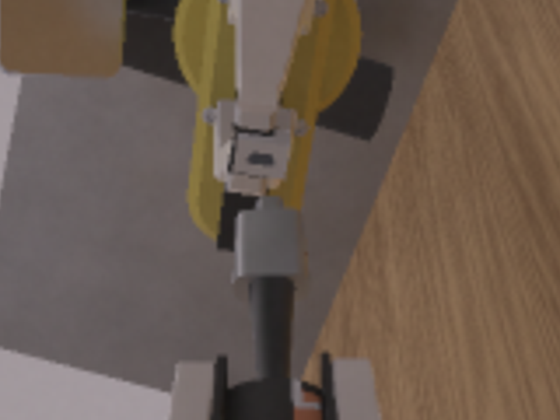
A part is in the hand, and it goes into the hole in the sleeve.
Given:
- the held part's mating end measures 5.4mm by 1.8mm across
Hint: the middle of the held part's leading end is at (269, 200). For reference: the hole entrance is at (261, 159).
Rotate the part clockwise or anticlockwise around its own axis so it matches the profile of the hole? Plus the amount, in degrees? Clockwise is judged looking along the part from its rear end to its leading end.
Unclear from this view: somewhere between 37.0° clockwise and 4.0° clockwise. A closer look or another angle would help.
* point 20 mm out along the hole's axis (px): (257, 192)
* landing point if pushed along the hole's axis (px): (272, 166)
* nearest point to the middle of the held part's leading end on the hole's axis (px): (257, 192)

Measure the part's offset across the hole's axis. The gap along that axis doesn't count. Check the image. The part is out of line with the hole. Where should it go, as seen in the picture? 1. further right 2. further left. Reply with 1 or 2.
2

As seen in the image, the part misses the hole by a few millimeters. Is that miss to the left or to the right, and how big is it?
To the right, 2.3 mm
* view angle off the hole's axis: 18.0°

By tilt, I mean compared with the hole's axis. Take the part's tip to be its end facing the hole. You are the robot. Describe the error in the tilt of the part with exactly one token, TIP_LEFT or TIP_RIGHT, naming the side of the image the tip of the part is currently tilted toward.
TIP_LEFT

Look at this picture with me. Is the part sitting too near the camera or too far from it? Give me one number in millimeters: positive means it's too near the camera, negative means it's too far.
-1.3 mm

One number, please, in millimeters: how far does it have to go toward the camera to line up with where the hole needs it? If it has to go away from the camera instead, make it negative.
+1.3 mm
